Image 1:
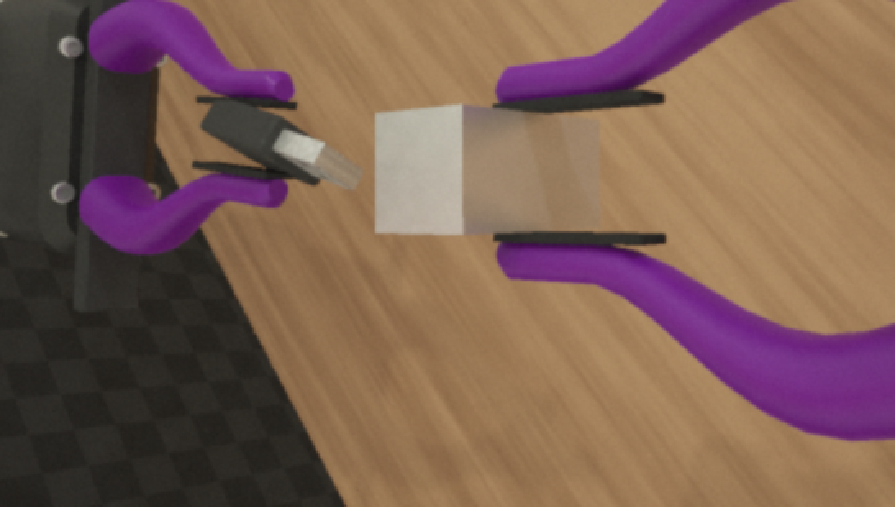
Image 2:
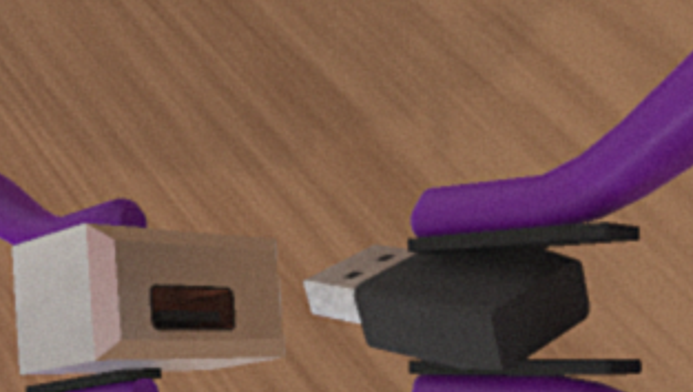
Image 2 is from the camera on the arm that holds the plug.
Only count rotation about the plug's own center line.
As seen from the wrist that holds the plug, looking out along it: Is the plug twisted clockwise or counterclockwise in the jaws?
counterclockwise
